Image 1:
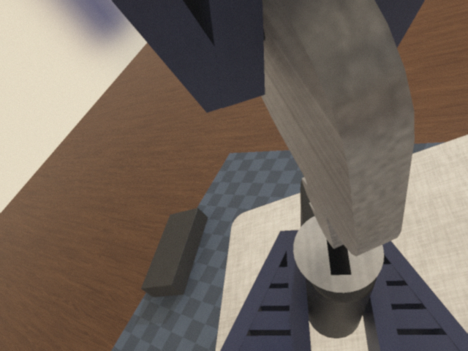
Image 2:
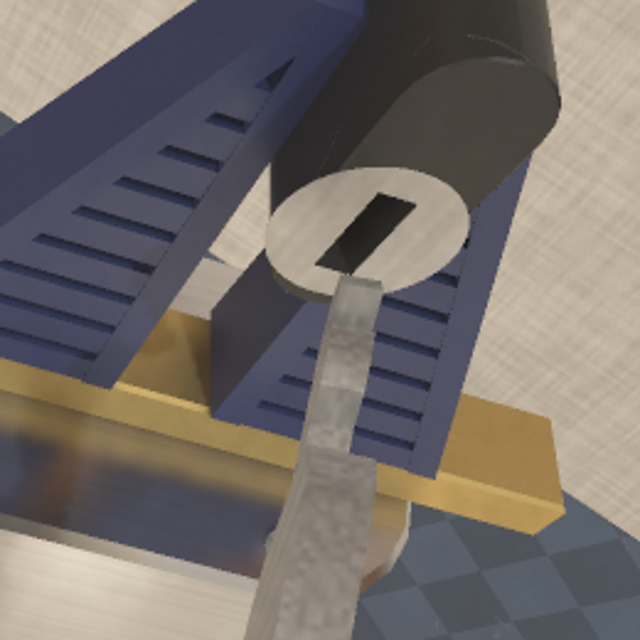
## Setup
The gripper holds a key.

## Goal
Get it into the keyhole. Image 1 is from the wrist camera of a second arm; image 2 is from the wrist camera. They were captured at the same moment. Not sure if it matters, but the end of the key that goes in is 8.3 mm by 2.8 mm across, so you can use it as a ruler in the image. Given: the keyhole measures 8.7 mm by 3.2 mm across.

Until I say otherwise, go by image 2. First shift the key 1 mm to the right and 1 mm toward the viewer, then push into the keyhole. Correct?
No. That move goes the wrong way. Tilt the key's rear end 9.9° to the right, pivoting on its tip. Twist it 20.0° clockwise, as seen from its rear end. Move the key 1 mm to the right and 1 mm away from the viewer. Then push it straight in.
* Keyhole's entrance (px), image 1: (337, 249)
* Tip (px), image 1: (331, 228)
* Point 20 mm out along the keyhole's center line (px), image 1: (348, 179)
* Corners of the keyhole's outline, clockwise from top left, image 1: (324, 226), (343, 225), (351, 274), (330, 275)
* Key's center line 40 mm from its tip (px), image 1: (279, 9)
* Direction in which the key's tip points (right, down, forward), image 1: [0.29, 0.49, 0.82]
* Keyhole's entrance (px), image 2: (364, 235)
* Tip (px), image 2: (356, 288)
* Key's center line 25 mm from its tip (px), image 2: (296, 593)
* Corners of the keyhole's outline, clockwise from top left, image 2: (378, 191), (418, 203), (351, 275), (313, 264)
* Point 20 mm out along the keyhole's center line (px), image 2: (373, 462)
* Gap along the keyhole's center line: 6 mm
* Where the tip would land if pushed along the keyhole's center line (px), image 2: (354, 224)
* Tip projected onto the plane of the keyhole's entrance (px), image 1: (329, 245)
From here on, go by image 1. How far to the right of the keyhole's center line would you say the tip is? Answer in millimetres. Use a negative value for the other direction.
-1
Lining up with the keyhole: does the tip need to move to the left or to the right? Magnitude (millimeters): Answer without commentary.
Right, 1 mm
